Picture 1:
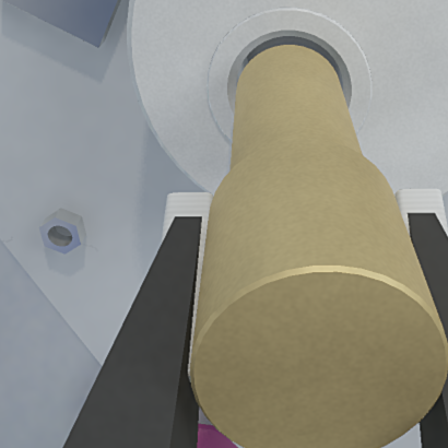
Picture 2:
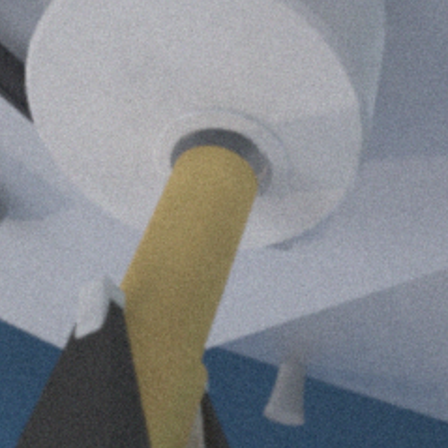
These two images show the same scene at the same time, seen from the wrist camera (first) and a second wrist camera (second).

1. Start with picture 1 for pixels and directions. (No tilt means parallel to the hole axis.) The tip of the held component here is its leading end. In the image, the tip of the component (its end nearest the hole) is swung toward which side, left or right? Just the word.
left
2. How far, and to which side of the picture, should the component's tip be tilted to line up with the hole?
4° to the right
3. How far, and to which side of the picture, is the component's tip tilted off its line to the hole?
4° to the left
